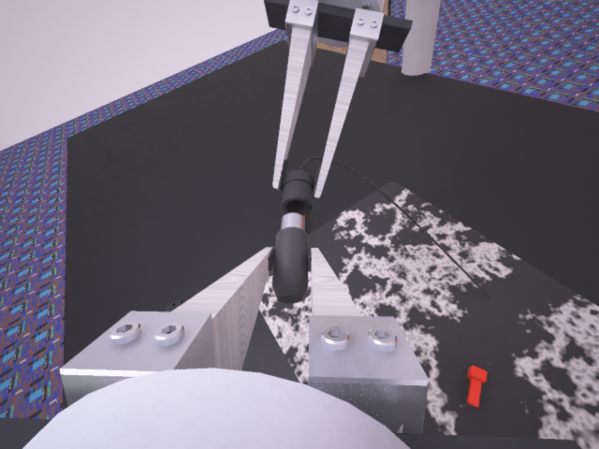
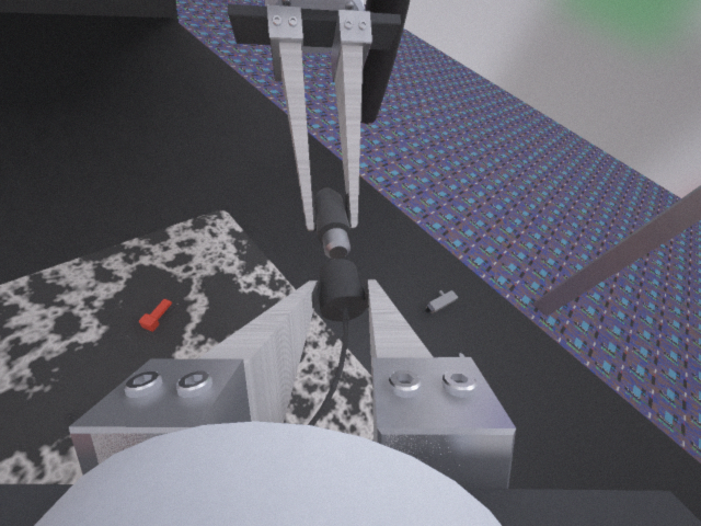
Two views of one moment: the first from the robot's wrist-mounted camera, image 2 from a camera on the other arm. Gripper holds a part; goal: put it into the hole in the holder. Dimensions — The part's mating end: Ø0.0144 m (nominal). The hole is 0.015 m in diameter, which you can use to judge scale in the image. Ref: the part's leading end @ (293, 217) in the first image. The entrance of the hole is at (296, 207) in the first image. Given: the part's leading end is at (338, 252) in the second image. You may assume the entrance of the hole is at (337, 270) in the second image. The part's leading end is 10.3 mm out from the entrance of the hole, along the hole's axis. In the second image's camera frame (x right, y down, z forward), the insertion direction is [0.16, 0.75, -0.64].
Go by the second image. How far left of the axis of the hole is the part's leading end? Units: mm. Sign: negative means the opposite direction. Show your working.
Tip at (338, 252), hole at (337, 270)
Gap along the axis ≈ 10.3 mm
Pushed straight in, it lands at (340, 267)
Its miss has a component of 3.7 px right
Scale that way ≈ 1.91 px/mm
Offset = 3.7 / 1.91 = 1.9 mm
=> -1.9
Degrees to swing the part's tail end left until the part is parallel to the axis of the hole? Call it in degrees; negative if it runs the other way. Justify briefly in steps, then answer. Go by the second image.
Tip at (338, 252)
50 mm back along its center line: (326, 198)
If it were straight, that would be at (328, 195)
The difference has a component of 1.6 px left
At about 1.55 px/mm, that's 1.6 / 1.55 = 1.0 mm
Its tail end leans asin(1.0 / 50) = 1° that way, so its tip points right
=> -1
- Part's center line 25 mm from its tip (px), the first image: (291, 252)
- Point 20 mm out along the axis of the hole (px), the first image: (295, 232)
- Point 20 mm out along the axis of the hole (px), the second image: (333, 243)
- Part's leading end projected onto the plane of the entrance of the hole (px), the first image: (294, 204)
